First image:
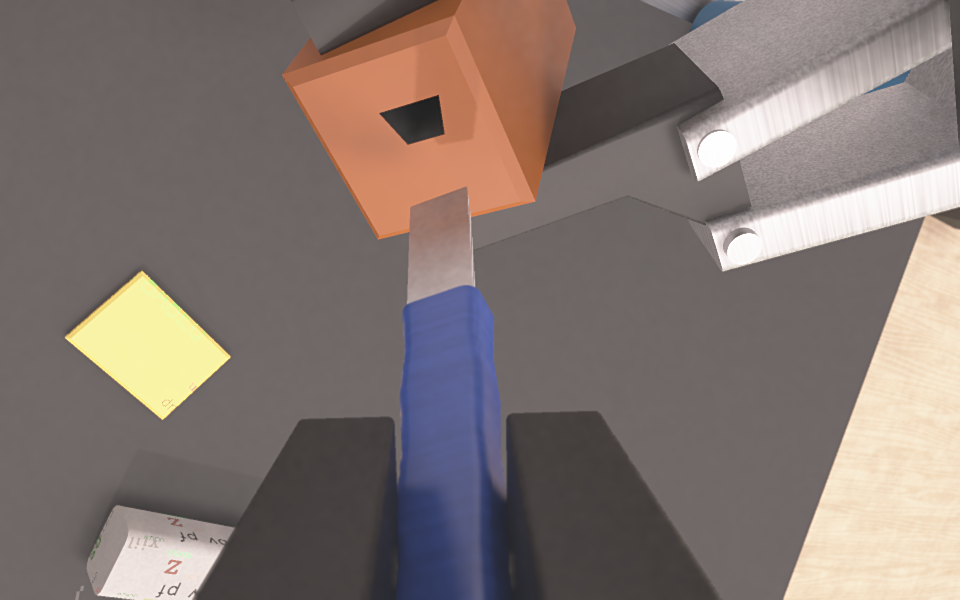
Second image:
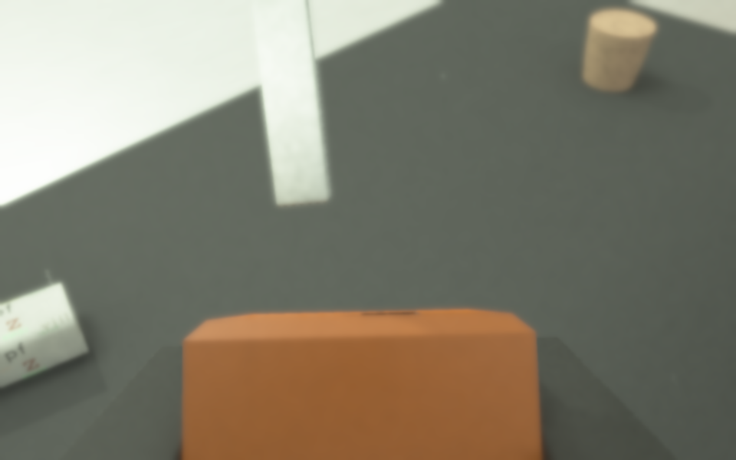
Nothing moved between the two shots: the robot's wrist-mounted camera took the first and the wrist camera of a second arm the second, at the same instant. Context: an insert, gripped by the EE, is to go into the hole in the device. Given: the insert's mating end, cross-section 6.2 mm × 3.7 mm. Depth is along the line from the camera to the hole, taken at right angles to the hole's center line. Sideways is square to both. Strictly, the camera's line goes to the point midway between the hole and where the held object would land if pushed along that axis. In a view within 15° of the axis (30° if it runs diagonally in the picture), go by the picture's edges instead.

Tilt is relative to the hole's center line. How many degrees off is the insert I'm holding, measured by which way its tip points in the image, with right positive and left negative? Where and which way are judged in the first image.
-12.1°
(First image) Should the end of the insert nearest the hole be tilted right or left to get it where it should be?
right
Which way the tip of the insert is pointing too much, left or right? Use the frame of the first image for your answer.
It points too much to the left.
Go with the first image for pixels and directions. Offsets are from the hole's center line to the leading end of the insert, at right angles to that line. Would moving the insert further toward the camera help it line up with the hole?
Yes
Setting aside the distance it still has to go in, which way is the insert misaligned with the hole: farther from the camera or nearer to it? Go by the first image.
Farther
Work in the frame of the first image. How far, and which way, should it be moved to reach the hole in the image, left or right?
6.2 mm left
